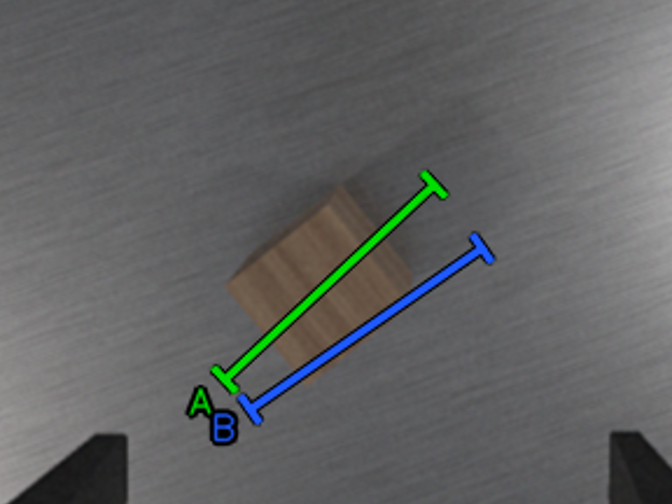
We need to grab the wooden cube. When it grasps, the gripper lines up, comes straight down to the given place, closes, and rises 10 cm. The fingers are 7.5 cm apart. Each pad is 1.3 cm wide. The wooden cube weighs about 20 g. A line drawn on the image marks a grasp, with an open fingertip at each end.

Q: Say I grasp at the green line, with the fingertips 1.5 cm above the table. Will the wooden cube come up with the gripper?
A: Yes.
